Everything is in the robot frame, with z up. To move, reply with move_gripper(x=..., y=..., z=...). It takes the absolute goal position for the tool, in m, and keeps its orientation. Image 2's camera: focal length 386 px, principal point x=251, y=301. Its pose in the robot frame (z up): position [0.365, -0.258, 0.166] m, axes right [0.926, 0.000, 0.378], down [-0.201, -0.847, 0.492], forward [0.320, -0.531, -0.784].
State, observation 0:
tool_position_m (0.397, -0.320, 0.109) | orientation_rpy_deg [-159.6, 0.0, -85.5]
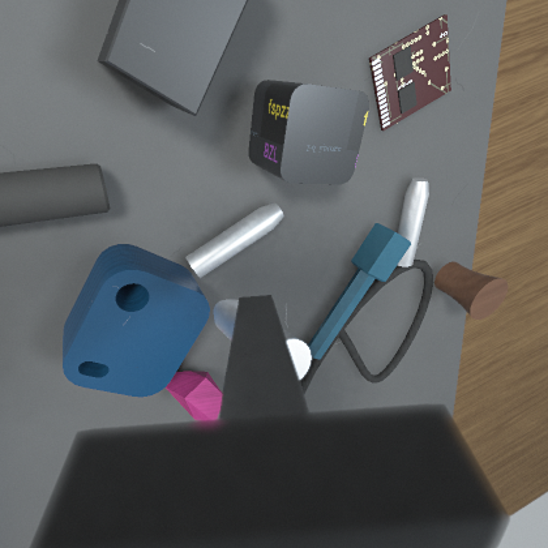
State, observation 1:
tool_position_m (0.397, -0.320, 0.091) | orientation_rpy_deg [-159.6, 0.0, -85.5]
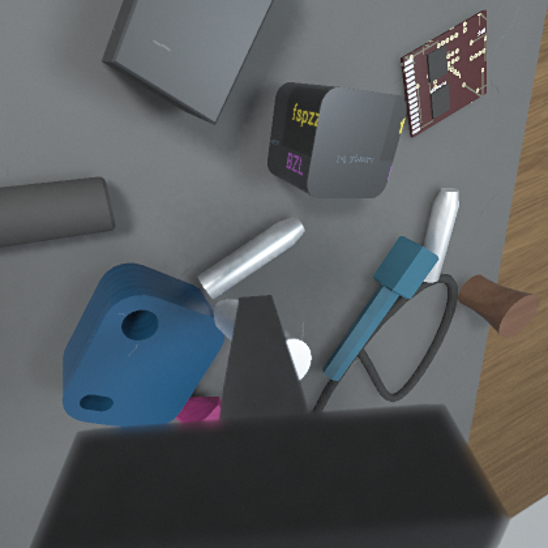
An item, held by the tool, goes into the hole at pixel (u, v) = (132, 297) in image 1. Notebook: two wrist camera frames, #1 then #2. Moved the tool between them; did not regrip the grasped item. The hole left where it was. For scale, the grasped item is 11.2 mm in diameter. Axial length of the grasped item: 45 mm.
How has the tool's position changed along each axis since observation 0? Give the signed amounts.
(0.000, 0.000, -0.018)

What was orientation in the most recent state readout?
[-159.6, 0.0, -85.5]
